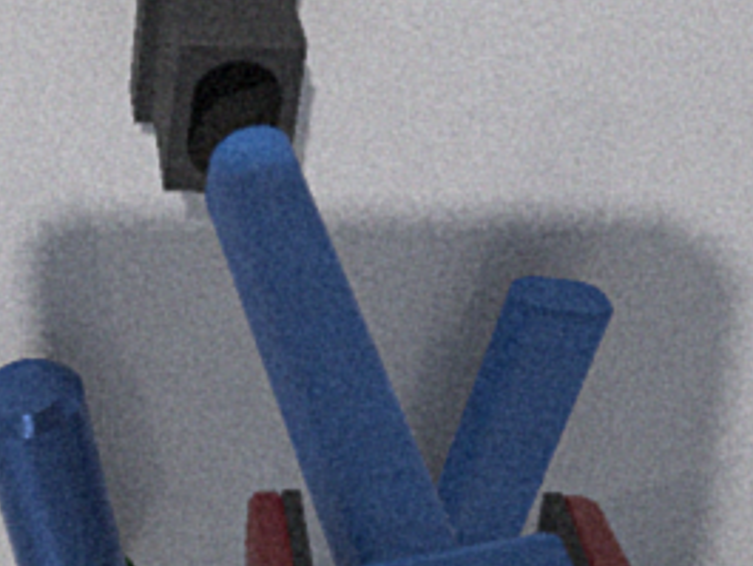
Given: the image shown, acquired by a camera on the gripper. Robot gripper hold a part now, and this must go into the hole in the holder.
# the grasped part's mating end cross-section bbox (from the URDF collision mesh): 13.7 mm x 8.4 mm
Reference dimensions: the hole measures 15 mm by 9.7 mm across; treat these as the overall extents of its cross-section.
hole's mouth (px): (234, 121)
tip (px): (245, 168)
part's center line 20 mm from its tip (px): (306, 326)
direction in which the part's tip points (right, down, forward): [-0.21, -0.73, 0.65]
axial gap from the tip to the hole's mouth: 9.1 mm
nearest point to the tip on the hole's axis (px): (244, 167)
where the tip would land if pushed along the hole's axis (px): (234, 122)
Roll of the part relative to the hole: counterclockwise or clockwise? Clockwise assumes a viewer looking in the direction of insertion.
counterclockwise
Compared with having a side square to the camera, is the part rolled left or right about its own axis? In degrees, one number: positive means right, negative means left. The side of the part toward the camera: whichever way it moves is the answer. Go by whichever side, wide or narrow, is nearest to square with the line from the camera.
20.4
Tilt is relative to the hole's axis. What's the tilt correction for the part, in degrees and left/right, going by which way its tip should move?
6.6° right
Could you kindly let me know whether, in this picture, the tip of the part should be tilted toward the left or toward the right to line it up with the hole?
The tip should be tilted toward the right.
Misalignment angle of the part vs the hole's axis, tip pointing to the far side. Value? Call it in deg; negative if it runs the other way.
-18.4
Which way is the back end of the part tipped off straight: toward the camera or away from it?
The back end is tipped away from the camera.
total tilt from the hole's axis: 19.5°
